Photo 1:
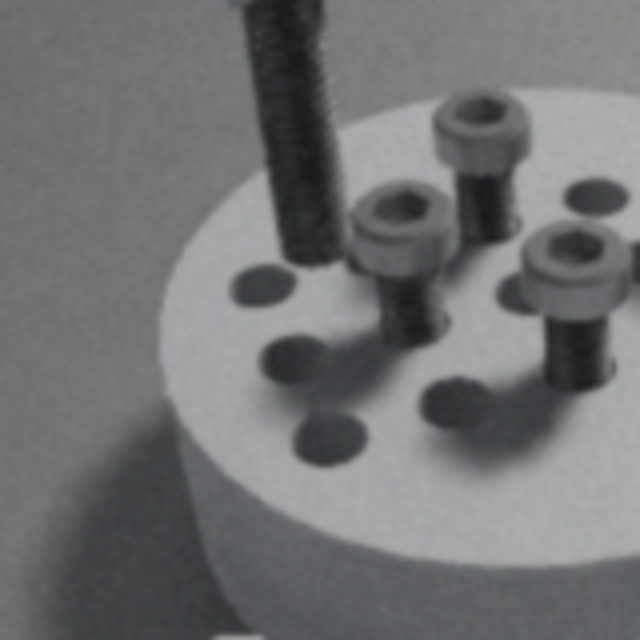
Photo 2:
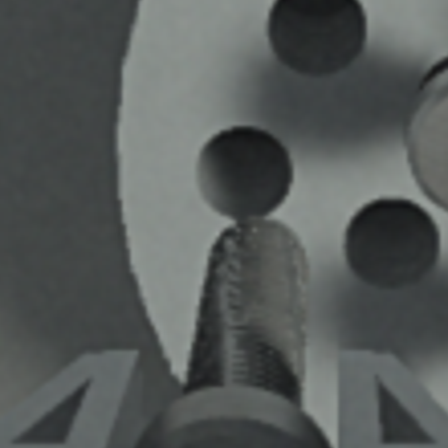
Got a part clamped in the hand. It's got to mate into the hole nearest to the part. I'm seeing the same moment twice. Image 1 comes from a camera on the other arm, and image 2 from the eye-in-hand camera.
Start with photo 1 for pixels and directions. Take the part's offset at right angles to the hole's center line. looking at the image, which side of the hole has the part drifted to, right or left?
right

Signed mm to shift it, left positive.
2.6 mm

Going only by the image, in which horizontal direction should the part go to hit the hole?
Leftward

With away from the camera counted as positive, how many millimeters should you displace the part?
-2.0 mm
